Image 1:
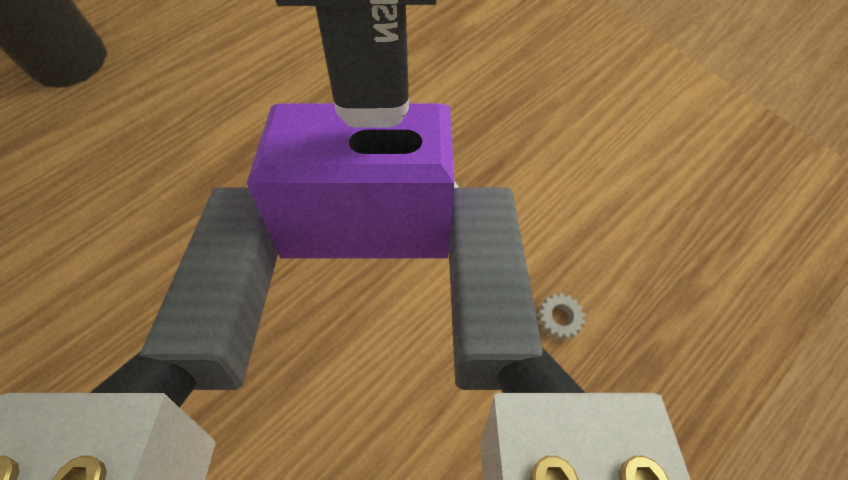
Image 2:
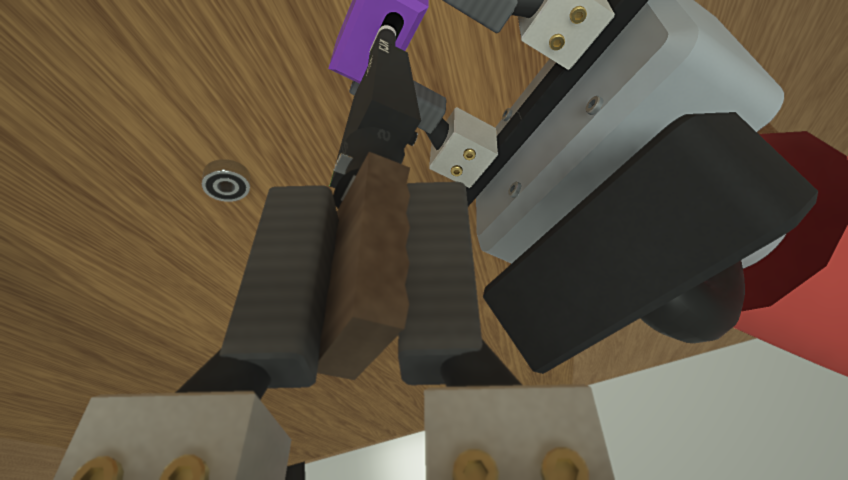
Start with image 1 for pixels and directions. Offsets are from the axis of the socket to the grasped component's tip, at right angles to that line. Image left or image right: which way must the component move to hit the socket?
Image right
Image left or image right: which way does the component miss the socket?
Image left
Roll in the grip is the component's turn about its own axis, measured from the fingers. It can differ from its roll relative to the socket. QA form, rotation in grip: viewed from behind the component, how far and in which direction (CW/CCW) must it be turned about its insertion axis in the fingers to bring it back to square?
29° CCW
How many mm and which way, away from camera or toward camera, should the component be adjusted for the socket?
1 mm toward the camera.
